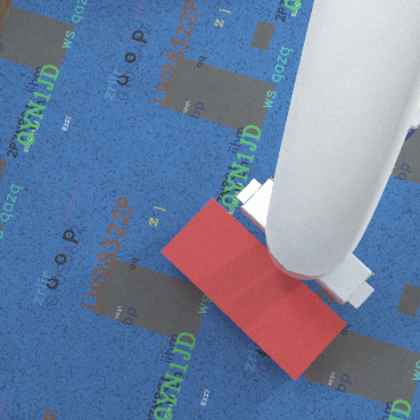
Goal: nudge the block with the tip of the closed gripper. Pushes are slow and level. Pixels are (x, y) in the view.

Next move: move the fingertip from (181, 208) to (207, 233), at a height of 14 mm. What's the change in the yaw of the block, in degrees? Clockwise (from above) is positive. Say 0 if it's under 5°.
0
